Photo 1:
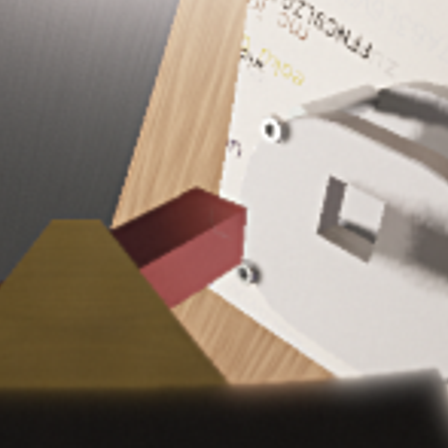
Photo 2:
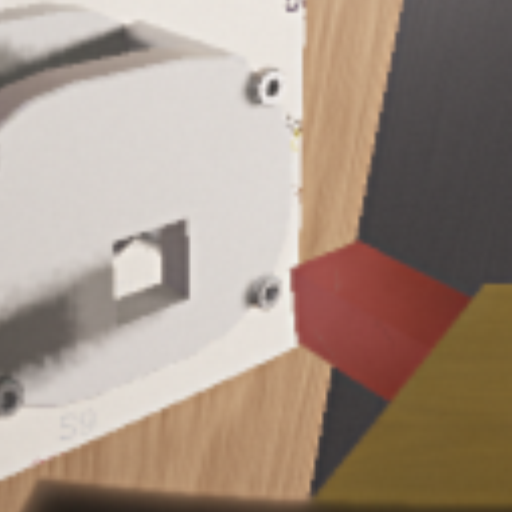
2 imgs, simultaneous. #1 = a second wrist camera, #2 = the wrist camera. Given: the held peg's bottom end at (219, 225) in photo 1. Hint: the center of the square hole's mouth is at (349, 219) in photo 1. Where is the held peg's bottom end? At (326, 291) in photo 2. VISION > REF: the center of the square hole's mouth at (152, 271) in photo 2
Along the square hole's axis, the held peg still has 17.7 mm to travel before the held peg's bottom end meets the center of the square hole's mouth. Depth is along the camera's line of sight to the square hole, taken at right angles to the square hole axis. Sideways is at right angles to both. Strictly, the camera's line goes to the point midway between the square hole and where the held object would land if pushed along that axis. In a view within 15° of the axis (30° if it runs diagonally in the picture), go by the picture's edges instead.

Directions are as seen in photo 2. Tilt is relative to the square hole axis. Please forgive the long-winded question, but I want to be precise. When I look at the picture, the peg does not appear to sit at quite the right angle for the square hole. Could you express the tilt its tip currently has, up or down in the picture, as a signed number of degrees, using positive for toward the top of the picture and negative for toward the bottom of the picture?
+3°
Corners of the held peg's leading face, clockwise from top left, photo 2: (289, 268), (357, 240), (362, 312), (296, 342)
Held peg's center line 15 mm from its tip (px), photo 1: (151, 263)
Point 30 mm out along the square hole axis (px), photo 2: (336, 373)
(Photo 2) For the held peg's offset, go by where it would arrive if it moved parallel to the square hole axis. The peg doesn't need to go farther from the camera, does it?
No, it doesn't.
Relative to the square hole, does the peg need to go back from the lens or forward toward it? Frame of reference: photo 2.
Forward toward the lens, 8.2 mm.
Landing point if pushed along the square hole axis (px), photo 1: (295, 194)
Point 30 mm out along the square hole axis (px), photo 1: (212, 283)
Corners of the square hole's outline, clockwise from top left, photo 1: (329, 174), (385, 203), (368, 264), (316, 234)
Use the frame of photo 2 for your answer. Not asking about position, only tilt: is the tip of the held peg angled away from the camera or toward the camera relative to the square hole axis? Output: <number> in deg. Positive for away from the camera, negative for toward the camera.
7
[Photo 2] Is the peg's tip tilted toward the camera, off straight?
No.
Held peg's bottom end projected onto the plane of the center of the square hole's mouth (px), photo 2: (224, 240)
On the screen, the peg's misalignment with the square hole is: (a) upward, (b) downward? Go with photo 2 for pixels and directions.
(a) upward
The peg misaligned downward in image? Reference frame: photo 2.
No
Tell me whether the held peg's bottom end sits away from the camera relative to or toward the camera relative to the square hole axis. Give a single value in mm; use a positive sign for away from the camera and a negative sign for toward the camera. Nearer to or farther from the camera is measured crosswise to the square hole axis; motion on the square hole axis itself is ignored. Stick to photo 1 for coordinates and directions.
8.5
